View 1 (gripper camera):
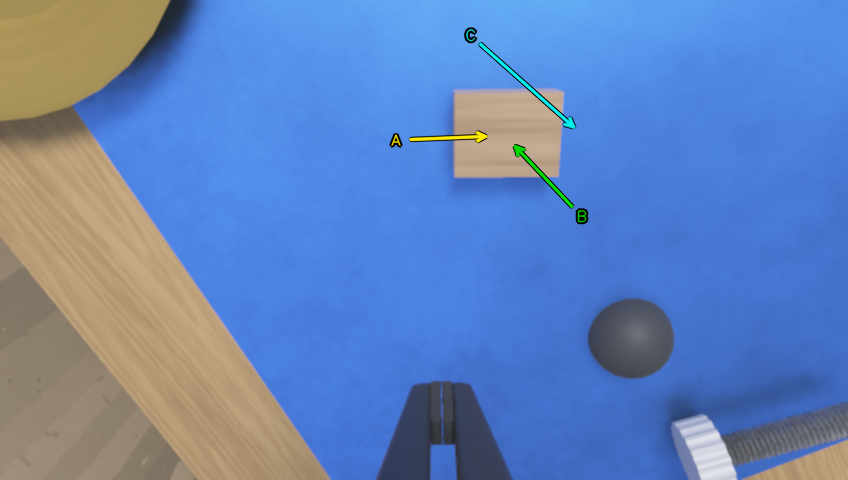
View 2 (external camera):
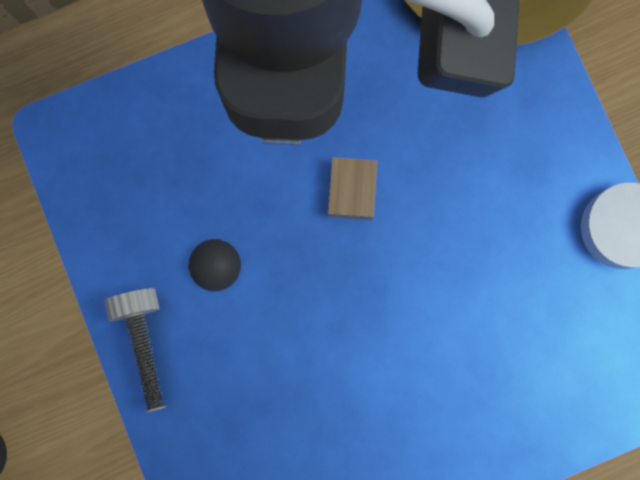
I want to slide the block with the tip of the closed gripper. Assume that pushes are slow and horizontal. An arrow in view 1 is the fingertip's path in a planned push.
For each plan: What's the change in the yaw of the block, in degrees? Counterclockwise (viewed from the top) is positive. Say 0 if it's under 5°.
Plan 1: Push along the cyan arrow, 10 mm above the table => -31
